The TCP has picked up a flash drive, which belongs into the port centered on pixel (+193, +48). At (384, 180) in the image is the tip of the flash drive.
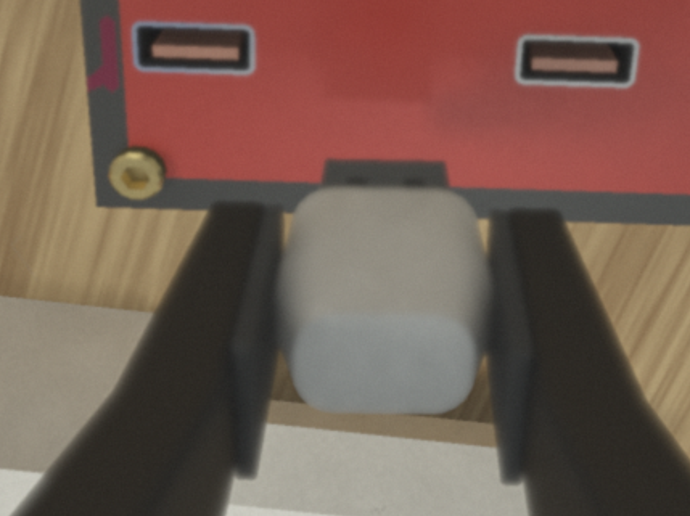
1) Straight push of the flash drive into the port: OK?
No. Swing the flash drive's tail end 11.3 degrees farther from the camera, pivoting on its leading end. Shift the flash drive 23 mm left and 2 mm closer to the camera. Then guide it straight in.

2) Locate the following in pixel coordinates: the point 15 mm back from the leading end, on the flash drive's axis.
(384, 255)

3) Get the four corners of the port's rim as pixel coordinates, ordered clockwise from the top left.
(136, 25), (249, 29), (250, 70), (138, 66)

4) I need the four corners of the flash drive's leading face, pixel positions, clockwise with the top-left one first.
(324, 157), (445, 159), (444, 203), (323, 201)

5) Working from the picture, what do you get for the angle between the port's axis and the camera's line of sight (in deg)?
29.0

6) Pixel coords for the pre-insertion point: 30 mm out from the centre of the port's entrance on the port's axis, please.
(103, 217)

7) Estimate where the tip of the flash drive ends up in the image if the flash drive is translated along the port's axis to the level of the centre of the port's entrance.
(387, 110)

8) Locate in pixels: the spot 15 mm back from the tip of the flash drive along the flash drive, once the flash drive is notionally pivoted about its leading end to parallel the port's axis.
(381, 287)
